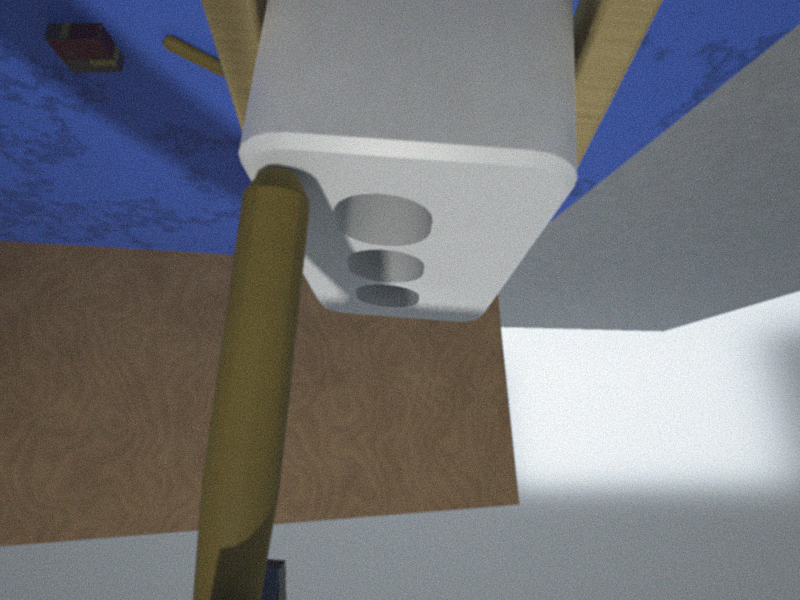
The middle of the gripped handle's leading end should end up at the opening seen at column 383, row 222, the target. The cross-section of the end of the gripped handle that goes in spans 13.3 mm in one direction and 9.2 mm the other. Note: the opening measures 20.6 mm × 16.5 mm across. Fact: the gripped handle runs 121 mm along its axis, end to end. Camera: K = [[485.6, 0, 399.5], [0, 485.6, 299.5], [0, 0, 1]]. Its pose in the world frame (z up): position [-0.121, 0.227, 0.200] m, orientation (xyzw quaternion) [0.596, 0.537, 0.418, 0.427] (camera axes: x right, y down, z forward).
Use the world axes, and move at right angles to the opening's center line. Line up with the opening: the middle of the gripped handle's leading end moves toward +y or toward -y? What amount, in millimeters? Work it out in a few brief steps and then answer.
Move to the right ≈ 16.9 mm, along [0.25, 0.96, 0.11]
Move away from the viewer ≈ 10.5 mm, along [0.97, -0.25, -0.04]
y: 16.9 × 0.96 + 10.5 × -0.25 = 13.6 mm
Answer: +y, 13.6 mm
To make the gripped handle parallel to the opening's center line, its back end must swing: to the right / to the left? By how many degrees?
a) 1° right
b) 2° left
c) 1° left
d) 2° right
b
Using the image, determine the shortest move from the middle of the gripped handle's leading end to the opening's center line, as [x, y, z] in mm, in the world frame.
[14.5, 13.6, 1.5]
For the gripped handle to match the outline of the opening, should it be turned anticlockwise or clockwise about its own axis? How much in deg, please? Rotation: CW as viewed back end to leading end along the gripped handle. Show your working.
Across its leading end, its midline runs from (259, 176) to (298, 184)
Matched to the opening, that would run from (259, 179) to (297, 181)
So it's rolled about 19° clockwise
Answer: Anticlockwise, 19°
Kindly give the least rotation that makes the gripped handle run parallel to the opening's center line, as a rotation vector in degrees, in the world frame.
[1, -3, 0]
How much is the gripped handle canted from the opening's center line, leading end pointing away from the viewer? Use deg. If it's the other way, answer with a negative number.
-3
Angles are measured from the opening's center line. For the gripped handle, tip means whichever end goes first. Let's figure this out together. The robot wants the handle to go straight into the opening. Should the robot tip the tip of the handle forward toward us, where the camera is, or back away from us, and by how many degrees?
Back away from us, 3 degrees.
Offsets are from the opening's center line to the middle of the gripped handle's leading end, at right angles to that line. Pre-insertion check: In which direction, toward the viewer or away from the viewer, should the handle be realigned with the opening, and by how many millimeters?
Away from the viewer, 10.5 mm
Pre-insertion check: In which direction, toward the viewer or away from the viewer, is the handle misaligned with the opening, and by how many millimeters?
Toward the viewer, 10.5 mm
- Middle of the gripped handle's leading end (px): (278, 180)
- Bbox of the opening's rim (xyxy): [333, 193, 432, 246]
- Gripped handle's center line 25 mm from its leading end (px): (257, 352)
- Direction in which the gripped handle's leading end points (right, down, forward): [0.06, -0.97, 0.22]
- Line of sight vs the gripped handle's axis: 65°
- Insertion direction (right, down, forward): [0.08, -0.96, 0.27]
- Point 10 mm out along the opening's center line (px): (378, 278)
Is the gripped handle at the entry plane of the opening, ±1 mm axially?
Yes
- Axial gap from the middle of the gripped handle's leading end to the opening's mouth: 0.6 mm
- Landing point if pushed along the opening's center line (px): (279, 176)
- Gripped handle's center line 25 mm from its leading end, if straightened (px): (251, 350)
